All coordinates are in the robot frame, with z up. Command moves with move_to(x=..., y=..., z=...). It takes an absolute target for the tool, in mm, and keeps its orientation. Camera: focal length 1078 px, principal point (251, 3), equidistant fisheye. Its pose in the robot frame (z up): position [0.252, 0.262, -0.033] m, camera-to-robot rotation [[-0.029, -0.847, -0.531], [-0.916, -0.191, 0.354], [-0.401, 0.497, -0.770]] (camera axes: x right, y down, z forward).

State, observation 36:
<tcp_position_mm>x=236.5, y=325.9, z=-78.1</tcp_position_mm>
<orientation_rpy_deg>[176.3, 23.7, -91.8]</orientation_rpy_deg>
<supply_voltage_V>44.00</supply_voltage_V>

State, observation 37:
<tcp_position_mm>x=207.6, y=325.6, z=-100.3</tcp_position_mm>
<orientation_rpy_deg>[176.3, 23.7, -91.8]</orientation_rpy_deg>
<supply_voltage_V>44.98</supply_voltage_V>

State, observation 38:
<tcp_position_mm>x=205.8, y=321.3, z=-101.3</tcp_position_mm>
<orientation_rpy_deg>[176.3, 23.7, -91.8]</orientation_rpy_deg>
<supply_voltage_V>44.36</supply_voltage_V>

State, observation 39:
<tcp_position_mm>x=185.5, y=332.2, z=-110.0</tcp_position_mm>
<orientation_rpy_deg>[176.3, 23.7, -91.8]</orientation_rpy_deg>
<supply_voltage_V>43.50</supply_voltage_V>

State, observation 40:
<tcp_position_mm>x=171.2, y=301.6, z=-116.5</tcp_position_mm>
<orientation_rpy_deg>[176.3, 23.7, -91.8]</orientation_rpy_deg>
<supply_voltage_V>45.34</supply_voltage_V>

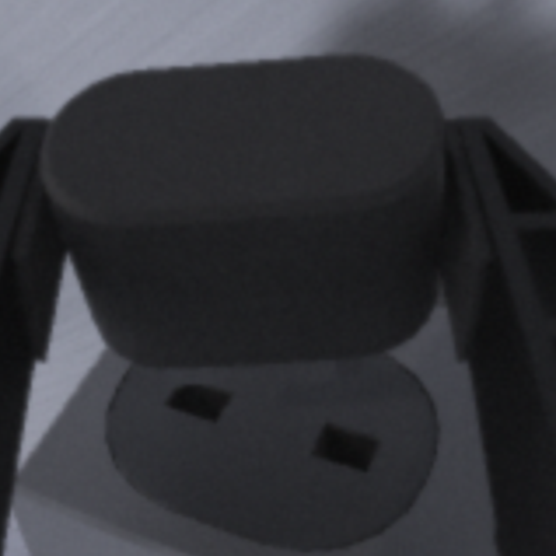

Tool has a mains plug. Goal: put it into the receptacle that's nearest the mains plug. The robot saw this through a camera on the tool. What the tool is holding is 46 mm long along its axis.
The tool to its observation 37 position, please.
move_to(x=207.6, y=325.6, z=-100.3)
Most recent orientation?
[176.3, 23.7, -91.8]
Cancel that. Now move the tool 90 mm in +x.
move_to(x=261.2, y=301.6, z=-116.5)
